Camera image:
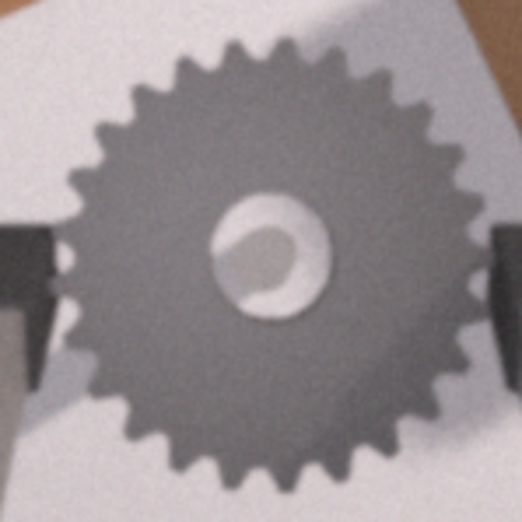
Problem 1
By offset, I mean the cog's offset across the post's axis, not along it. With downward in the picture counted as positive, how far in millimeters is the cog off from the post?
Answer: -3.0 mm
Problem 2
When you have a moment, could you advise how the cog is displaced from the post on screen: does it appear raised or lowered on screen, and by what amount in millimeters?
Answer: Raised, 3.0 mm
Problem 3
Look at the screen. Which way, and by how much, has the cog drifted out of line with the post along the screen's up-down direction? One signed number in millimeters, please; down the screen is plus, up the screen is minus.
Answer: -3.0 mm
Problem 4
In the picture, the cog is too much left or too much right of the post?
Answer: Too much right
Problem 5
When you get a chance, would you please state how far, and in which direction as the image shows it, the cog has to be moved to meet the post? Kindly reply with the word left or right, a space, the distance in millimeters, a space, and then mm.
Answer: left 3.5 mm
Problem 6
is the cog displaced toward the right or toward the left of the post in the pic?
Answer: toward the right
